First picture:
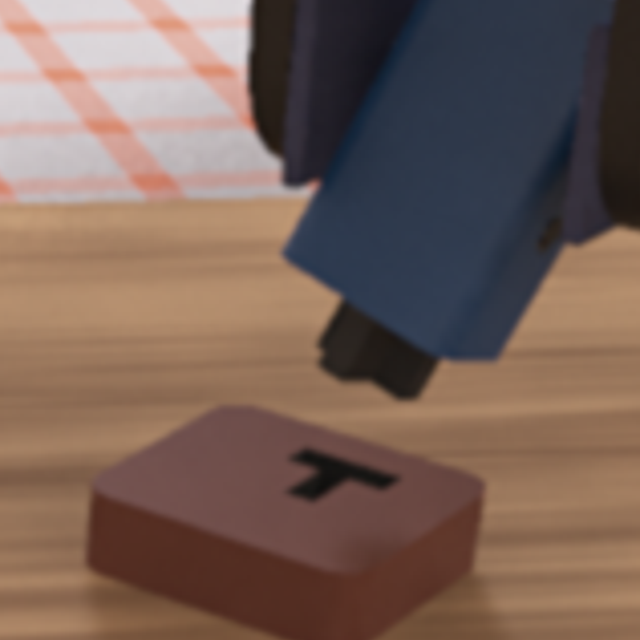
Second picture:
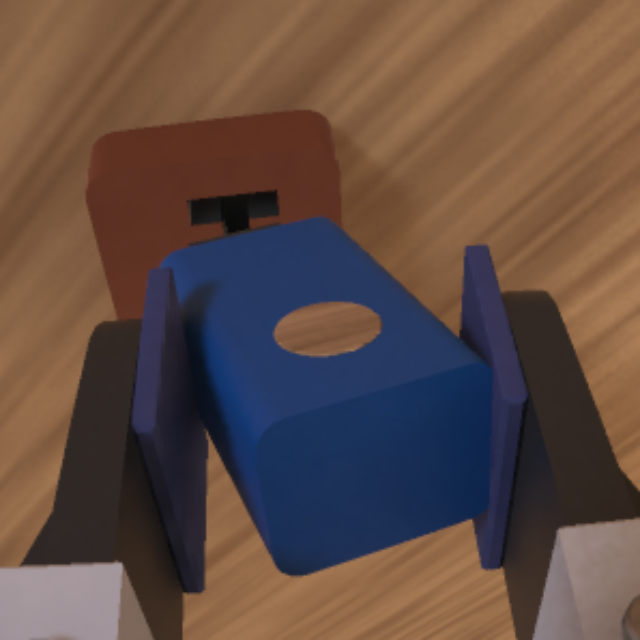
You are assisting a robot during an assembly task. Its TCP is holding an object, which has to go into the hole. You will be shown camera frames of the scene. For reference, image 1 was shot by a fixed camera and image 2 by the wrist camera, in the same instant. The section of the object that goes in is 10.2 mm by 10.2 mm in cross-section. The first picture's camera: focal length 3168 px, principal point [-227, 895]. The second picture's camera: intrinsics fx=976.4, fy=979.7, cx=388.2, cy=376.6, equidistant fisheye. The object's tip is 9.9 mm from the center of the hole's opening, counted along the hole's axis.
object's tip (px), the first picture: [351, 374]
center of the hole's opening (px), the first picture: [326, 479]
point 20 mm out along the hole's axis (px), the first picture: [354, 275]
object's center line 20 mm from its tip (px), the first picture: [462, 178]
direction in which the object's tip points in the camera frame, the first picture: [-0.42, 0.80, 0.42]
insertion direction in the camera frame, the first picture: [-0.03, 0.85, 0.53]
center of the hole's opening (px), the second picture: [236, 229]
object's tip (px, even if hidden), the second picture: [238, 273]
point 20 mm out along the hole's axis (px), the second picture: [245, 354]
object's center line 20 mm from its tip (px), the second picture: [298, 355]
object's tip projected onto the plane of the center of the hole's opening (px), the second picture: [235, 216]
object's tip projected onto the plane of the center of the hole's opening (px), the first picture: [337, 473]
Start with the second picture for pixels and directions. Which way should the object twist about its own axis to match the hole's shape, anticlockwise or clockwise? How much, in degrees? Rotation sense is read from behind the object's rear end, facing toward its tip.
1 degree anticlockwise
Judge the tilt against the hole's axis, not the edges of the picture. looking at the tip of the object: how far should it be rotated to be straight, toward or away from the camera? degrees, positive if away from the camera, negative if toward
-19°
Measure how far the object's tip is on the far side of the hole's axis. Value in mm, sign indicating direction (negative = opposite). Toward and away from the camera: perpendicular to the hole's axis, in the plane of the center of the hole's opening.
-2
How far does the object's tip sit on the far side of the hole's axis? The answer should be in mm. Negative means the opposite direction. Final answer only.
-2
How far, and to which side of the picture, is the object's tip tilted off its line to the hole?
14° to the left
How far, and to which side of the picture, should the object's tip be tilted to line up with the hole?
14° to the right
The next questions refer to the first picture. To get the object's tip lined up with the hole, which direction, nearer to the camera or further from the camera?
nearer
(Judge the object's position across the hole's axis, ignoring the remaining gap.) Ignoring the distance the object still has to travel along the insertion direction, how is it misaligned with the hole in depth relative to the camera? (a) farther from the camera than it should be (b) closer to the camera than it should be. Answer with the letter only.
a
